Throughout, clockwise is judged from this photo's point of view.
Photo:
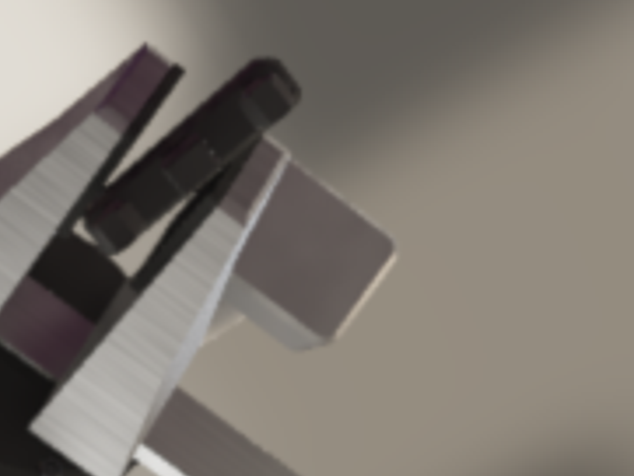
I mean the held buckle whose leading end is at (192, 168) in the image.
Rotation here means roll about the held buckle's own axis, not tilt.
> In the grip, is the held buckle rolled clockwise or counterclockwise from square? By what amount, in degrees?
14° clockwise
